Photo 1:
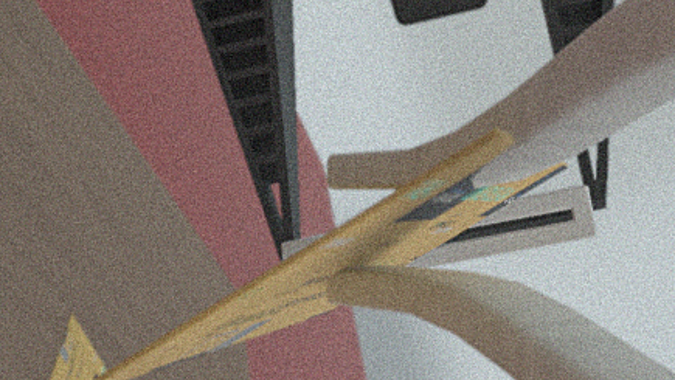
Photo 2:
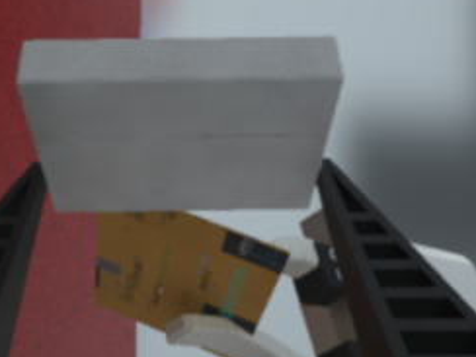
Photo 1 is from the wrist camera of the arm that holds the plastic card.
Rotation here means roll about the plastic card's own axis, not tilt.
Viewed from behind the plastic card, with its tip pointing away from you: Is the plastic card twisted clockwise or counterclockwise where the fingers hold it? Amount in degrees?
counterclockwise, 31°
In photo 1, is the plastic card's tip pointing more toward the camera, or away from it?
away
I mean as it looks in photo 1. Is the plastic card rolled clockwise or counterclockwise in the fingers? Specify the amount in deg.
counterclockwise, 31°
